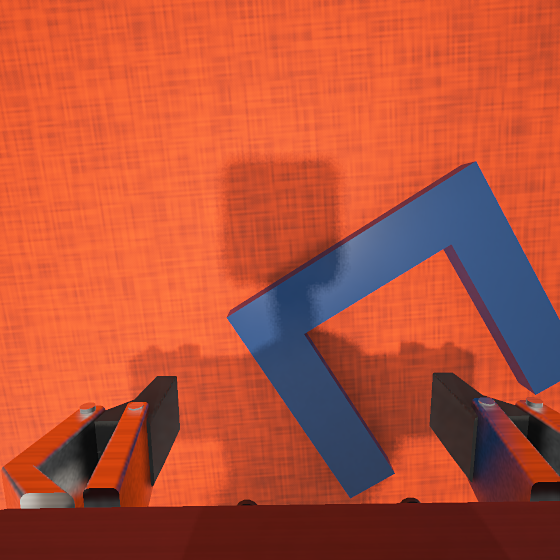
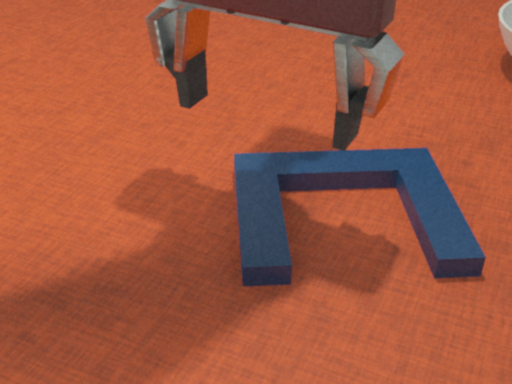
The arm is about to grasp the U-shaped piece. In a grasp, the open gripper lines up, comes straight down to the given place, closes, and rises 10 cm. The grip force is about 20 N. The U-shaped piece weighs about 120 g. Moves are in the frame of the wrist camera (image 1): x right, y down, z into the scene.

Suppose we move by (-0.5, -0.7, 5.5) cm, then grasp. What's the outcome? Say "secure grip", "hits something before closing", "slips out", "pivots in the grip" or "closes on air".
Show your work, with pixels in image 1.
Open fingertips: (195, 357) and (381, 354)
Their height above the table: 0.7 cm
Way in: clear.
The fingers overlap it by 0.8 cm from their tips.
Width at the pads: 4.6 cm
Once gripped, the pads press on it head-on.
Weight: about 120 g
Center of mass: (392, 319), 5.9 cm horizontally from the middle of where it's gripped
The pads can hold that.
Answer: secure grip

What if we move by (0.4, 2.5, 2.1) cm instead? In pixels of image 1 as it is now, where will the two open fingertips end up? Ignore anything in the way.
(199, 444) and (421, 441)

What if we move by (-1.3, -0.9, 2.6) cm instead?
(165, 366) and (381, 363)

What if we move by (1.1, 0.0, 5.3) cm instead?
(225, 371) and (412, 369)

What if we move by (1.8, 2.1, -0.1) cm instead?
(223, 459) and (478, 455)

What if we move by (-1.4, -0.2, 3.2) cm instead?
(166, 378) and (375, 375)

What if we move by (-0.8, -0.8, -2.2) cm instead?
(138, 400) and (433, 397)

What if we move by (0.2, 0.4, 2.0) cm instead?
(194, 398) and (417, 395)
